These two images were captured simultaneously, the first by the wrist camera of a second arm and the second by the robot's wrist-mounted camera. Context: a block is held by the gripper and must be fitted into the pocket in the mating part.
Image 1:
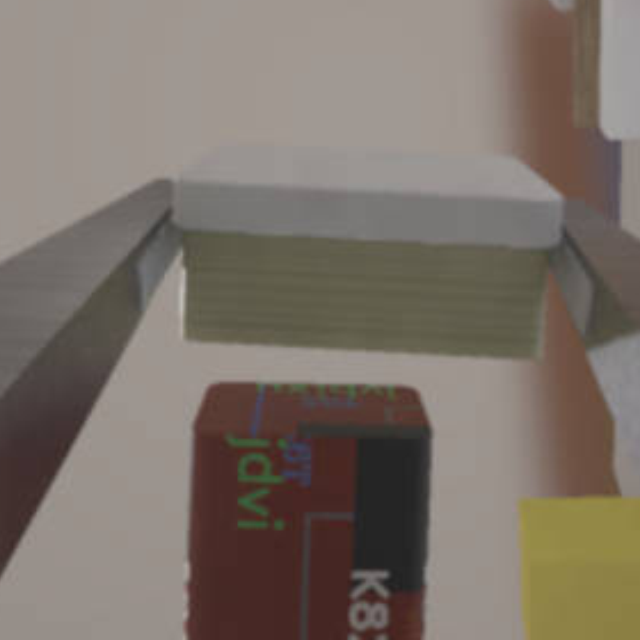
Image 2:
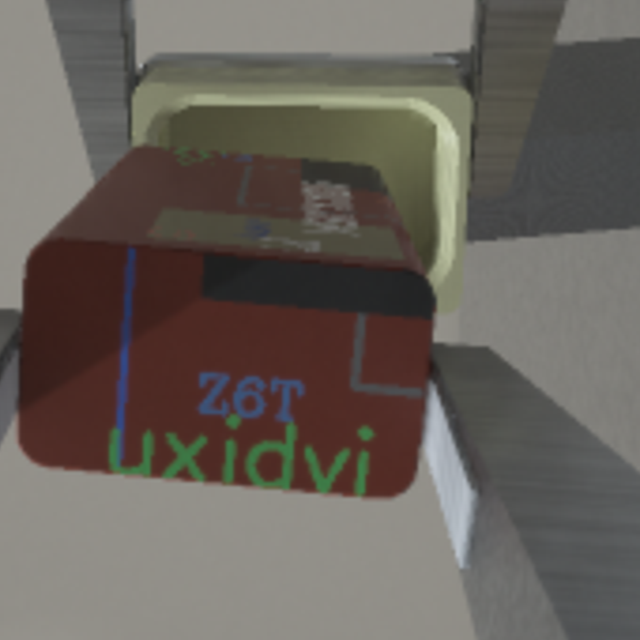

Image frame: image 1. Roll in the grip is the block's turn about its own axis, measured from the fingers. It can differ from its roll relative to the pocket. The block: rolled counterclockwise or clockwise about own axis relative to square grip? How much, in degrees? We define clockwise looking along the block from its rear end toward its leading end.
0°

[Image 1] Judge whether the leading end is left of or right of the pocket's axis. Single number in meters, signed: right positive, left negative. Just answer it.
-0.0074

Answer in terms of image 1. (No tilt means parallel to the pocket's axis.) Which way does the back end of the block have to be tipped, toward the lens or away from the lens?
Away from the lens

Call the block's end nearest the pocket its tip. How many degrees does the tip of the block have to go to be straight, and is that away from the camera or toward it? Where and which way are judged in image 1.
5°, toward the camera

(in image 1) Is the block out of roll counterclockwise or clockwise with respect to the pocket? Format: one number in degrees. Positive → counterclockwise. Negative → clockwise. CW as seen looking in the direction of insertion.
-4
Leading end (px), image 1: (313, 406)
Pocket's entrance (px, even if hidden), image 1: (361, 306)
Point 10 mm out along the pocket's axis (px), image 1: (358, 363)
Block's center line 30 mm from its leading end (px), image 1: (306, 582)
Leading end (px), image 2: (248, 230)
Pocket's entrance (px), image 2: (299, 201)
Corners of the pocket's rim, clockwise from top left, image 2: (155, 106), (448, 110), (439, 293), (157, 287)
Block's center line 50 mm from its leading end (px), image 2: (231, 321)
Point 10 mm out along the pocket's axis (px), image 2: (298, 218)
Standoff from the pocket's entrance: 0.0180 m
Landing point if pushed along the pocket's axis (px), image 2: (253, 198)
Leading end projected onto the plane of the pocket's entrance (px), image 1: (318, 304)

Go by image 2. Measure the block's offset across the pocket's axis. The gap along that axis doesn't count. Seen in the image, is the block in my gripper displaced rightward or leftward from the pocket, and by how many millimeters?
Leftward, 7.4 mm

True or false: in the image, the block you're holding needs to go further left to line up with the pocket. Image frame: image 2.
False
